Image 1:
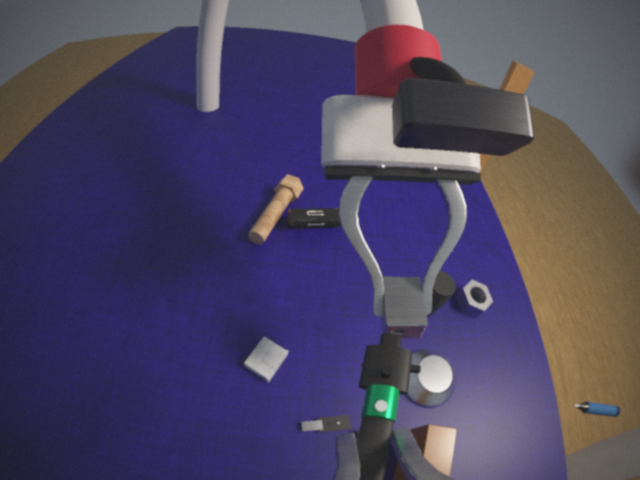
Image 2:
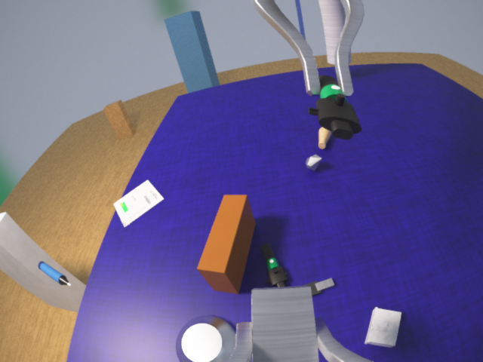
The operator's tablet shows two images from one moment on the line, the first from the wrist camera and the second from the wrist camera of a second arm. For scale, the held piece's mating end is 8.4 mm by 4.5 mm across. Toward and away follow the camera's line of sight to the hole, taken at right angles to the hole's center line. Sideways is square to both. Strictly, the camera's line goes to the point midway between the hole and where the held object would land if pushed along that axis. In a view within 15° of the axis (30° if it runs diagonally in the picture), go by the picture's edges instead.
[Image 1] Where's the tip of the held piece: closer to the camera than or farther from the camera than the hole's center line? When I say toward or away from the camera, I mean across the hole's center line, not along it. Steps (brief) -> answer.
Image 1: tip at (391, 336), hole at (398, 331)
Image 2: tip at (342, 134), hole at (288, 291)
Let g be the gap along the axis, d the offset away from image 1's camera, and s the offset to the right in image 1
s ≈ -3.7 mm
In image 1 it looks 1.6 mm out along the axis: 0.88 g + 0.47 d + 0.01 s = 1.6
In image 2 it looks 50.8 mm out along the axis: 0.96 g - 0.26 d + 0.11 s = 50.8
Solving: g = 36.0 mm, d = -64.0 mm
Answer: Closer
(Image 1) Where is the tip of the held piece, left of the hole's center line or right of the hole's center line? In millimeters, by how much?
3.7 mm left
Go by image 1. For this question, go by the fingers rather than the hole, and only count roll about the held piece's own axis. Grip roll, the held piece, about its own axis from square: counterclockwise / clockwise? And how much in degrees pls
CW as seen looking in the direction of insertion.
3° counterclockwise
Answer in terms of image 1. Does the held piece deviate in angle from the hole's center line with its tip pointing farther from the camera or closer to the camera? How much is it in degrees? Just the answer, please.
3° farther
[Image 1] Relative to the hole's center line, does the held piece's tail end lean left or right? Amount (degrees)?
10° left
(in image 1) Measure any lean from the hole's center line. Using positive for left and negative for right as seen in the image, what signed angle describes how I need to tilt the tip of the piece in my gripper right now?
10°
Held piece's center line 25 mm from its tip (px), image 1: (382, 395)
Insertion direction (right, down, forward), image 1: [0.05, -0.70, 0.71]
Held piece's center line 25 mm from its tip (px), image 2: (334, 103)
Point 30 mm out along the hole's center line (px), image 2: (282, 237)
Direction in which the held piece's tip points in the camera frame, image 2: [-0.18, 0.72, -0.67]
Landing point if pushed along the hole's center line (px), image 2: (380, 213)
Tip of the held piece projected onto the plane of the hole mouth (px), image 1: (385, 267)
